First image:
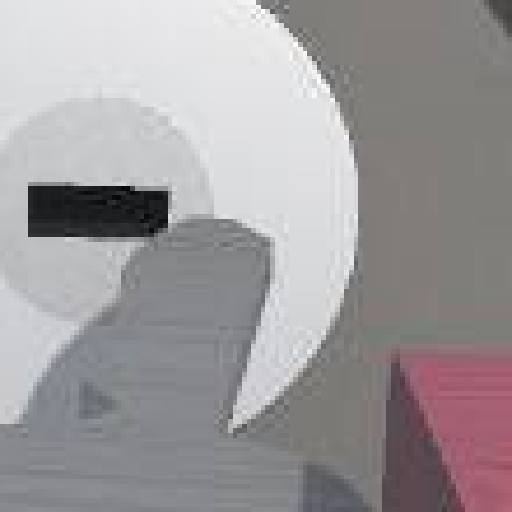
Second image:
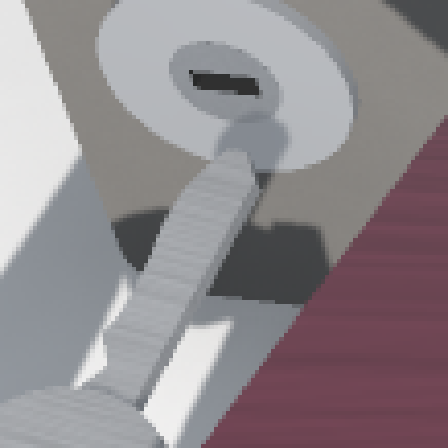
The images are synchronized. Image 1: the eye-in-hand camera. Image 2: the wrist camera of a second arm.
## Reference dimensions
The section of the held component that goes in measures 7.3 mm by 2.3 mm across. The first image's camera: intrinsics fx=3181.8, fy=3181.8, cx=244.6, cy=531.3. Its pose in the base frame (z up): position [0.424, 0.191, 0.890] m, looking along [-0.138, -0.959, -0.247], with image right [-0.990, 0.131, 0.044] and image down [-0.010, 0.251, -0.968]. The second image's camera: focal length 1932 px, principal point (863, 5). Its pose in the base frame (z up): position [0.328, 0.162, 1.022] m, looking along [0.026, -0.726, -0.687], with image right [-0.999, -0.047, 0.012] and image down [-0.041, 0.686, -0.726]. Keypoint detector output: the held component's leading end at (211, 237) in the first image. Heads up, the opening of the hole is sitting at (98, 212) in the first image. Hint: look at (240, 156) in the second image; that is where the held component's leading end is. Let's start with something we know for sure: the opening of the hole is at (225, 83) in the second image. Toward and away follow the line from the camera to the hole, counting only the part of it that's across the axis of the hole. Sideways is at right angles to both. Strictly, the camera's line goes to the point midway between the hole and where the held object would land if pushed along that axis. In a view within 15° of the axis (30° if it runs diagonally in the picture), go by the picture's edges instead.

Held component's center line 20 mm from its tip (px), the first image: (162, 374)
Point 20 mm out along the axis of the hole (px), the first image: (96, 271)
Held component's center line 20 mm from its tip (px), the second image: (153, 313)
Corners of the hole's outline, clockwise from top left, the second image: (189, 70), (256, 77), (261, 96), (195, 88)
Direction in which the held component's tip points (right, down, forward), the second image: [0.27, -0.78, 0.56]
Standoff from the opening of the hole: 11.0 mm
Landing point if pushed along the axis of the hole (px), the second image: (275, 85)
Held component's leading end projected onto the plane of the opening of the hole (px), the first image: (205, 206)
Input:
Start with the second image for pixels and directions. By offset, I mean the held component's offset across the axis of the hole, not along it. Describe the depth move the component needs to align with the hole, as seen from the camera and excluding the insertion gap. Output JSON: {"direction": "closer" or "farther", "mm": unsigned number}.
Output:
{"direction": "farther", "mm": 3.5}
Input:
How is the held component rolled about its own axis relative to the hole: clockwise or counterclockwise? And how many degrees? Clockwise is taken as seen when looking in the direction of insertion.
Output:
0°
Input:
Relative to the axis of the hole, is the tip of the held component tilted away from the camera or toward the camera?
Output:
Toward
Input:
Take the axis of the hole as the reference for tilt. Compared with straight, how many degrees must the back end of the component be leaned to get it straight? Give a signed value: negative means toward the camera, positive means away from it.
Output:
-13°
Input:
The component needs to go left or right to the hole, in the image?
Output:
Left
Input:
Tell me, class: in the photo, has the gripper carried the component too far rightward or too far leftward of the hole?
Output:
It has carried it too far rightward.
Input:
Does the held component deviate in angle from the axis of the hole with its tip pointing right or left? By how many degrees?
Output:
Right, 2°
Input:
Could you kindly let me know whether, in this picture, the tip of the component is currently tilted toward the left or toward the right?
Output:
The tip is tilted toward the right.
